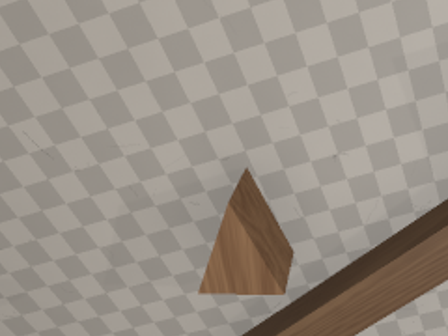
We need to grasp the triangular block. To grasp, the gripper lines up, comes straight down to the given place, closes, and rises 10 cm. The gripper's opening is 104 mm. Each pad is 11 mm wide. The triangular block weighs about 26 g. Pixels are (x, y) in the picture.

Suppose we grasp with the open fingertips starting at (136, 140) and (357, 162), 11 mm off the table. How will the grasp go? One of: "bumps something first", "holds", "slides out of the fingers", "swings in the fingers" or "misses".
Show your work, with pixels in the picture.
Way in: clear.
Between the pads: nothing. They close 7 mm to the side of it.
Answer: misses
